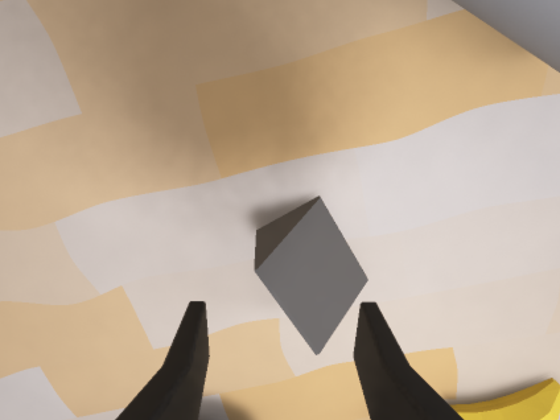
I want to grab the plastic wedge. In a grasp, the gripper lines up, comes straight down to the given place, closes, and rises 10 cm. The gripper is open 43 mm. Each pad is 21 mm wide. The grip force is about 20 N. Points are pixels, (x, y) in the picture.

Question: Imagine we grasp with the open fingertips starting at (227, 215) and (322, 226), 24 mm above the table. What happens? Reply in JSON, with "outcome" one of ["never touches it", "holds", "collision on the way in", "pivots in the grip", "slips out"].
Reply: {"outcome": "slips out"}
